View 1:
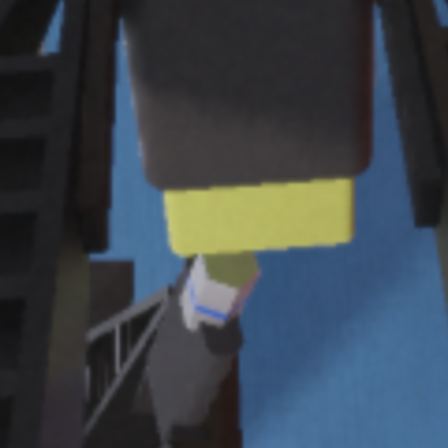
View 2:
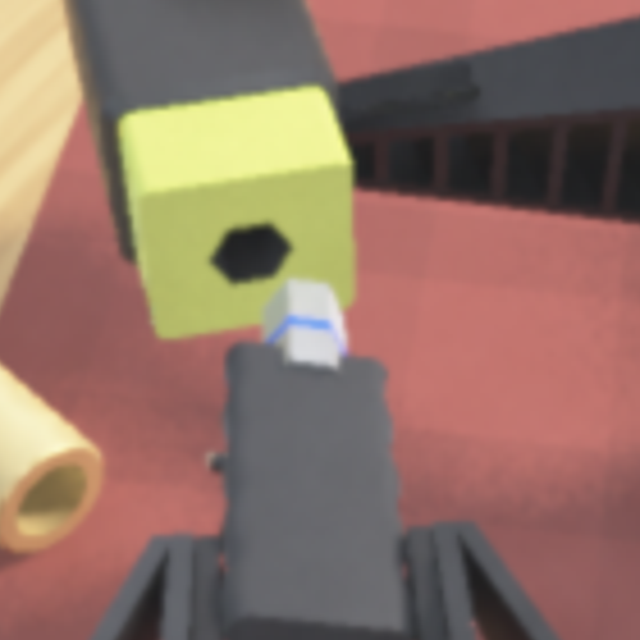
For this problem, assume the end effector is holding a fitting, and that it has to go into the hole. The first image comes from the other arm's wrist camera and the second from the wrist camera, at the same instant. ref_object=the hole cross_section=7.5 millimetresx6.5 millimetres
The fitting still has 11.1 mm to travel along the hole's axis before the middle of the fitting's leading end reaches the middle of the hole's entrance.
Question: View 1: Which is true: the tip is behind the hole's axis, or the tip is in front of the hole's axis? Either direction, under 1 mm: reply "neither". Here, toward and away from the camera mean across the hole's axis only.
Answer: in front
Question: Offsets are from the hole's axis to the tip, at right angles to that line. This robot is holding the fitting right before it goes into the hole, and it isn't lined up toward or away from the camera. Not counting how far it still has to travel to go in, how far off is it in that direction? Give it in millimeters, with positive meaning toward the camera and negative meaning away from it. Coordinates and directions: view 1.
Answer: +2.0 mm
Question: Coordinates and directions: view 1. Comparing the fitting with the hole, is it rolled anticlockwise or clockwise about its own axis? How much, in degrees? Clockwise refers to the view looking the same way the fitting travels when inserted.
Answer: clockwise, 13°
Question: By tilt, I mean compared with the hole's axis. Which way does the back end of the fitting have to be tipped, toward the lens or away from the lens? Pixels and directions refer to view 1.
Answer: Toward the lens
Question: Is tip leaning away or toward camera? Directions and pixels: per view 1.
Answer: toward
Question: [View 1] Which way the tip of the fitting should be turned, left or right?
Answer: It should be turned to the left.
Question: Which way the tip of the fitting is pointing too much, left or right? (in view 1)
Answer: It points too much to the right.
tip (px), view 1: [230, 260]
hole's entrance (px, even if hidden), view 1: [258, 171]
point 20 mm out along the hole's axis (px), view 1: [266, 291]
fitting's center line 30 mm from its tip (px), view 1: [181, 371]
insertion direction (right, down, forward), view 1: [-0.01, -0.77, -0.64]
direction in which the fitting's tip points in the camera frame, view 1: [0.24, -0.63, -0.74]
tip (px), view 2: [302, 310]
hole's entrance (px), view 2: [251, 253]
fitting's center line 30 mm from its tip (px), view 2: [314, 545]
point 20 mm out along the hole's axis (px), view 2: [303, 424]
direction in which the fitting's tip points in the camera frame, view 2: [-0.09, -0.64, 0.77]
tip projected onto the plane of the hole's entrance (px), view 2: [273, 219]
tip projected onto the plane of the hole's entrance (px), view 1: [223, 191]
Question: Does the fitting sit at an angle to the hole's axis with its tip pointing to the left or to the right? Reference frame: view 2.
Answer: right
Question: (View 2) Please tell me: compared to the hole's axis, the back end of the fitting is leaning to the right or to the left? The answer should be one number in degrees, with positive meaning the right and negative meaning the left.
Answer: -8
